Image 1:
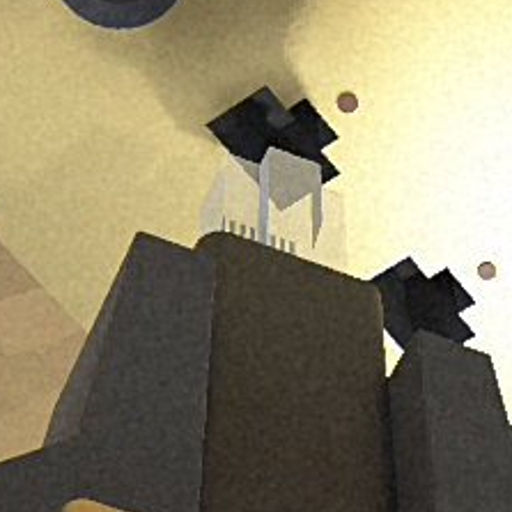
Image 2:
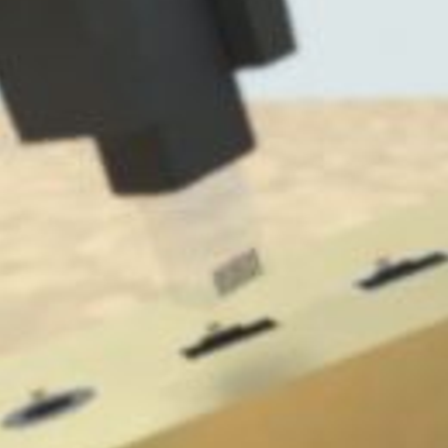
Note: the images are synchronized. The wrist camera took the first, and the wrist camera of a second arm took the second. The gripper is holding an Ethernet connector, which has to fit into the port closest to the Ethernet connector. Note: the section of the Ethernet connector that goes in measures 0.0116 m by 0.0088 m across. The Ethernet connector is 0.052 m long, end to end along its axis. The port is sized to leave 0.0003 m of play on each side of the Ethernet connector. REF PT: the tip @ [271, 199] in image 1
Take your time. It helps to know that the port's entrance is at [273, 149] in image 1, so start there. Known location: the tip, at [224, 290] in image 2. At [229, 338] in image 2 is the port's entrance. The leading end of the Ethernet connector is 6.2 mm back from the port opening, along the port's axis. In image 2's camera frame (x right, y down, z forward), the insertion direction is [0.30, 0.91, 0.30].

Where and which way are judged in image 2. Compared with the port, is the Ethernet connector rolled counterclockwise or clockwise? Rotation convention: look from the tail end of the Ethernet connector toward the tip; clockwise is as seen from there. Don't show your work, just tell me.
Counterclockwise

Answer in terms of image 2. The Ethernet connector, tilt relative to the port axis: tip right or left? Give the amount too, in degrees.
1° left

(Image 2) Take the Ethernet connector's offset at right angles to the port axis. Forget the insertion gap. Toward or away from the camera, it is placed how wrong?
Too much toward the camera

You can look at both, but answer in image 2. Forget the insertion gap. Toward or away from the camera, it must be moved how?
Away from the camera

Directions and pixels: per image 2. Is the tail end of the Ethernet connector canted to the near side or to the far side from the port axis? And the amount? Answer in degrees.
3° to the near side
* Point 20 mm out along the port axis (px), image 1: [280, 275]
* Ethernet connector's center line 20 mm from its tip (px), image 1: [269, 346]
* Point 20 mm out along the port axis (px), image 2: [176, 184]
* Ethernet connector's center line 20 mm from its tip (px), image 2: [173, 133]
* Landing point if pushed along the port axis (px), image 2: [240, 337]
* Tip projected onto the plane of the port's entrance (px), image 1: [269, 163]
